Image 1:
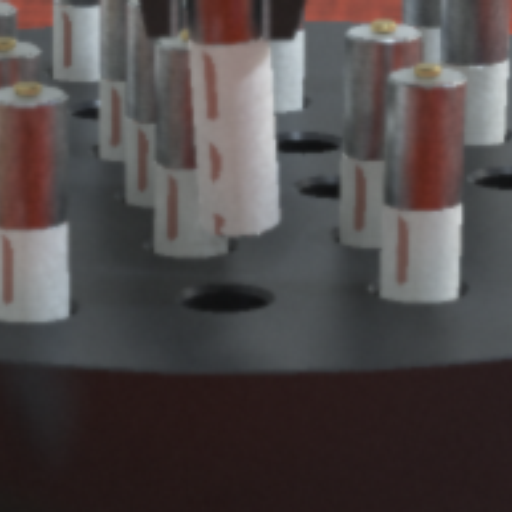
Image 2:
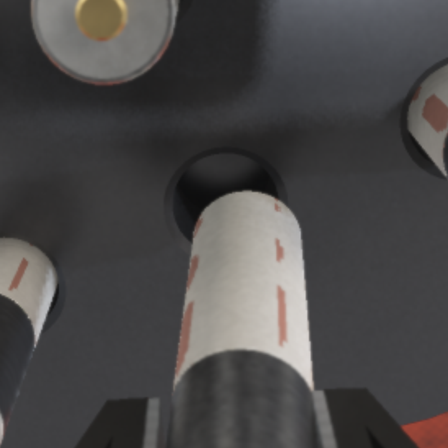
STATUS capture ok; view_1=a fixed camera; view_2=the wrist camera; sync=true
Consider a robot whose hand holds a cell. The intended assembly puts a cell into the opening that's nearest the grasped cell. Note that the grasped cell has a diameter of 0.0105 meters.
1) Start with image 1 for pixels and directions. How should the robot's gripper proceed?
Swing the cell's rear end 4° right and 6° to the far side, pivoting on its tip. Move the cell 0.0019 m left. Then slide it straight in.
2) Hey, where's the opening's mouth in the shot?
(224, 297)
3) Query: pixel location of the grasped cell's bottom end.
(240, 223)
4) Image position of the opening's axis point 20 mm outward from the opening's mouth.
(227, 153)
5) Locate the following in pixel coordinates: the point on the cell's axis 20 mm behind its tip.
(231, 81)
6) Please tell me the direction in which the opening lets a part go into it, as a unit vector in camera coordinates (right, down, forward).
[0.03, 0.92, 0.40]
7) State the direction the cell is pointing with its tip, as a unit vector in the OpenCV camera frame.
[0.11, 0.86, 0.49]
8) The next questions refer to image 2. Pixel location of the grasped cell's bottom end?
(247, 238)
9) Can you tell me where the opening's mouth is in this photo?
(225, 207)
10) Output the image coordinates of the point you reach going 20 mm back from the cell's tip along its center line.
(244, 354)
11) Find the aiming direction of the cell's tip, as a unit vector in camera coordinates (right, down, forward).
[0.11, -0.46, 0.88]
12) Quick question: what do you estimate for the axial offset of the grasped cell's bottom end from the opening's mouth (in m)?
0.0104
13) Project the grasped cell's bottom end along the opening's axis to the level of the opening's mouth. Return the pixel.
(242, 204)
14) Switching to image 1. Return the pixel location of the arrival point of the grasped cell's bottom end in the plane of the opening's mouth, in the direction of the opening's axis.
(239, 297)
